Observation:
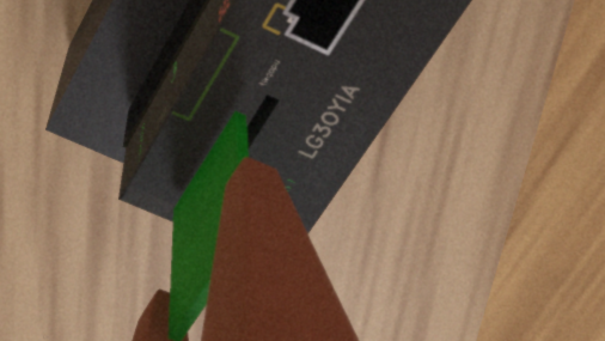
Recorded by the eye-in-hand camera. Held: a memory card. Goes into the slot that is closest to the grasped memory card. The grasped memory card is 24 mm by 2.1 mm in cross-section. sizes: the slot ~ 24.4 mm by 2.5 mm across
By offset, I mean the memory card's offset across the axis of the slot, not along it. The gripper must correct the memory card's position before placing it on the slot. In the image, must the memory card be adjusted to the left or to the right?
To the right
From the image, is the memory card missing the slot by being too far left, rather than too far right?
Yes
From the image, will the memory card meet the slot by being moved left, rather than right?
No
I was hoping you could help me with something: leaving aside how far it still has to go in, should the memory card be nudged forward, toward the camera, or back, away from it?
forward
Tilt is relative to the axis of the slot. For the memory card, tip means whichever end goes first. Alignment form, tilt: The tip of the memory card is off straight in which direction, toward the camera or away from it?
The tip is off straight by 2° toward the camera.
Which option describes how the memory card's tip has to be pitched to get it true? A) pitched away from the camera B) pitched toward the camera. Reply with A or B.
A
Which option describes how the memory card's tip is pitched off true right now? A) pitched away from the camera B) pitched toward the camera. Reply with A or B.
B
